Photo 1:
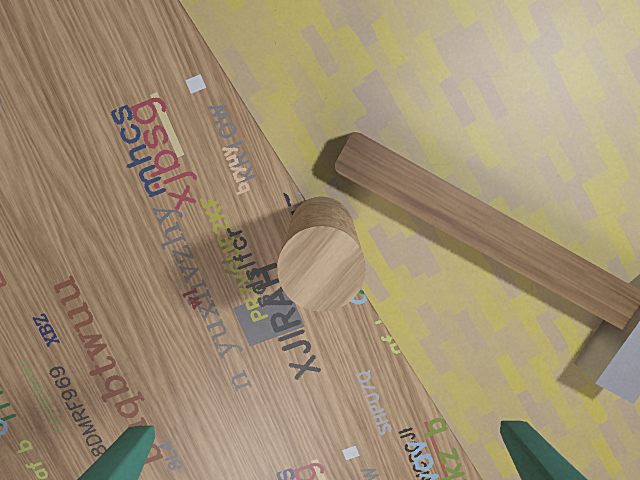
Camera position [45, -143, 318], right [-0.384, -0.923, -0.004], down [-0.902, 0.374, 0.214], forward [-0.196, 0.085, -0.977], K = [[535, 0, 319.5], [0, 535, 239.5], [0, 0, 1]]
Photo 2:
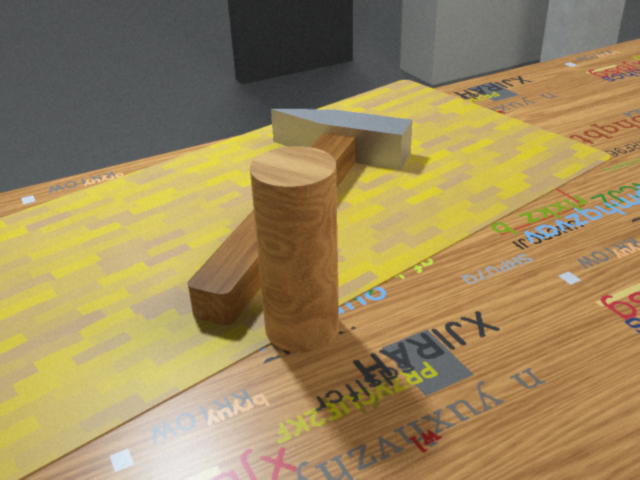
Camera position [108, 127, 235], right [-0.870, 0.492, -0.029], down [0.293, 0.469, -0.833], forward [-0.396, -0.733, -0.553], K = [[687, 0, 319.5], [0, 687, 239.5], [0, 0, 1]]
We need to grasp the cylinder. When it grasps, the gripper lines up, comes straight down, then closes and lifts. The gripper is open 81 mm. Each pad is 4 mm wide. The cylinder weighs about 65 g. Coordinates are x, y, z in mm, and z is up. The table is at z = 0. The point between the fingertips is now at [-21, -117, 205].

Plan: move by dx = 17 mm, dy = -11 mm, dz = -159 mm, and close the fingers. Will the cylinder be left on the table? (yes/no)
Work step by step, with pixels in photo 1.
Open fingertips: [252, 223] and [408, 221]
Their height above the table: 46 mm
Way in: clear.
The fingers overlap it by 48 mm from their tips.
Width at the pads: 36 mm
Once gripped, the pads press on it about 15° from head-on.
Weight: about 65 g
Center of mass: [321, 245], 12 mm horizontally from the middle of where it's gripped
The pads can hold that.
Answer: no

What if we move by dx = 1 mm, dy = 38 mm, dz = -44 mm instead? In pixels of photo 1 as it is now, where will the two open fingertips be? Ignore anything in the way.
[88, 392] and [340, 389]

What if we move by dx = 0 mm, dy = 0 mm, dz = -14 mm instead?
[170, 402] and [483, 398]

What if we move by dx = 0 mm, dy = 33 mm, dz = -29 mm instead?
[84, 415] and [361, 411]

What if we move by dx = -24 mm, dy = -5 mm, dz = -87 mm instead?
[259, 355] and [461, 352]

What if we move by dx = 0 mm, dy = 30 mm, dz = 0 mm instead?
[44, 474] and [382, 469]

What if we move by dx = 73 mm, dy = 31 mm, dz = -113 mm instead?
[93, 161] and [286, 158]
